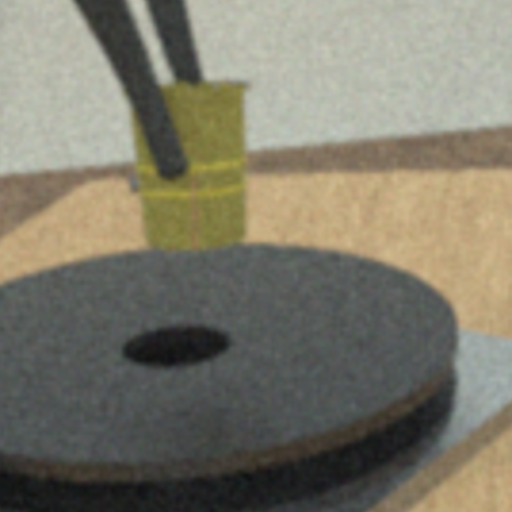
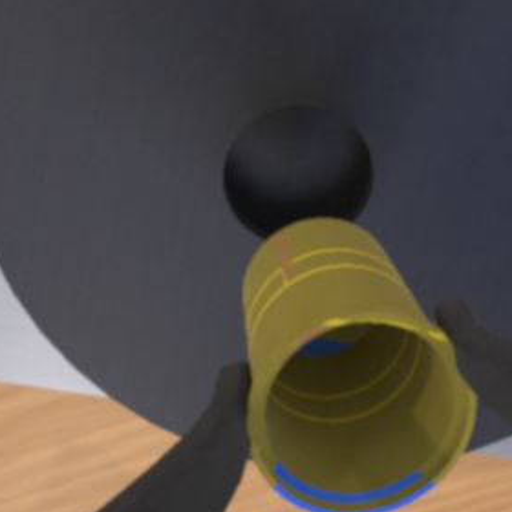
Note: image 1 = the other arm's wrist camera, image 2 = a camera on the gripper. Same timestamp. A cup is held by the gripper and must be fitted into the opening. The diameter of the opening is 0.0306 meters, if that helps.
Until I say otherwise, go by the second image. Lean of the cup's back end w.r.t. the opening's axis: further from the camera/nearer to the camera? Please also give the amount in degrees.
0 degrees
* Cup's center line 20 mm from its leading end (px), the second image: (339, 348)
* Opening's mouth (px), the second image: (298, 177)
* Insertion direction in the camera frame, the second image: [-0.08, -0.27, 0.96]
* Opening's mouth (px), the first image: (176, 345)
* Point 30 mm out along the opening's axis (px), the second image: (311, 242)
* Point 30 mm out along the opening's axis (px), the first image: (165, 239)
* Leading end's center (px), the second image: (318, 288)
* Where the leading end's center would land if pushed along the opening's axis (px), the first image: (204, 348)

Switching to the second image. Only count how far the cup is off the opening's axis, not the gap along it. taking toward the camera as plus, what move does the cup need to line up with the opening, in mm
+9 mm

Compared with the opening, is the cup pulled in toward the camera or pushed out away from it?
Pushed out
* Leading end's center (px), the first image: (195, 238)

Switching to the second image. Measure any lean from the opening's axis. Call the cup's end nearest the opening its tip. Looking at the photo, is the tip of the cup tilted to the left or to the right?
To the left.

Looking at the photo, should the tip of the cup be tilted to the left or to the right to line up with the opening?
To the right.
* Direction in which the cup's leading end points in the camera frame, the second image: [-0.15, -0.25, 0.96]
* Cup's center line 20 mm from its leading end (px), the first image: (190, 160)
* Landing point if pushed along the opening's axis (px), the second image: (305, 216)
